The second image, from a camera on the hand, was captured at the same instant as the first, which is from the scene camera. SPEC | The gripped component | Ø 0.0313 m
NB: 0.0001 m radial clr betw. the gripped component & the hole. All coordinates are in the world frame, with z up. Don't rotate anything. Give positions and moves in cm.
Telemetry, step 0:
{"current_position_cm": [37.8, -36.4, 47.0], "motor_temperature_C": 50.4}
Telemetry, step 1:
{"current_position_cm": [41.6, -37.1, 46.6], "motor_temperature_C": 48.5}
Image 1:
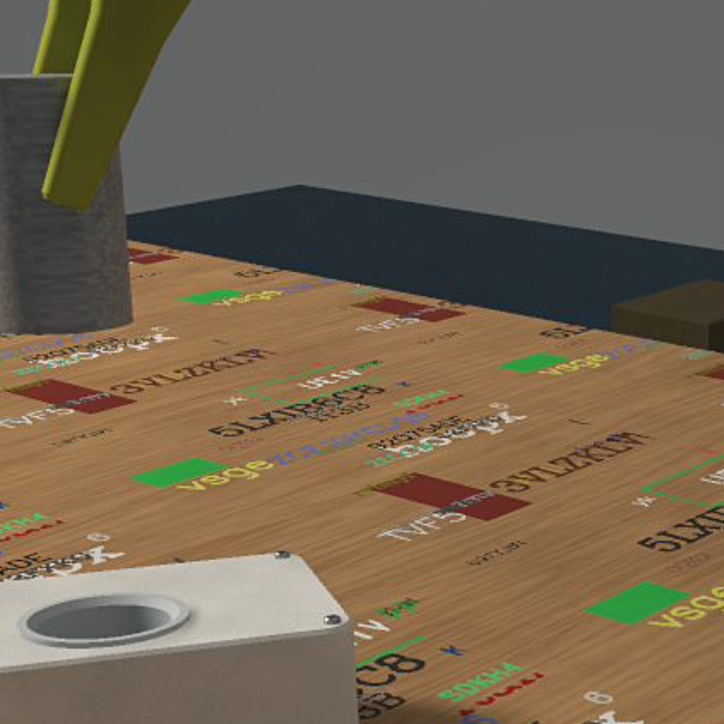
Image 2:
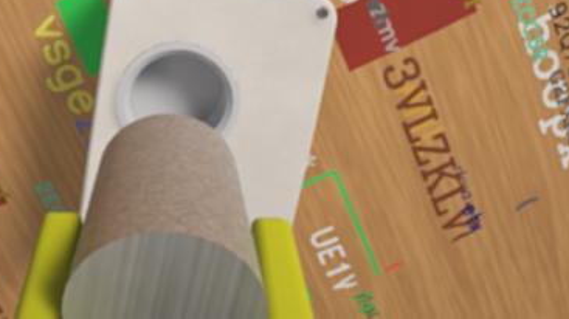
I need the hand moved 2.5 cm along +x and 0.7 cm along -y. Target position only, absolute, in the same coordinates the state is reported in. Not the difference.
[44.1, -37.8, 46.6]
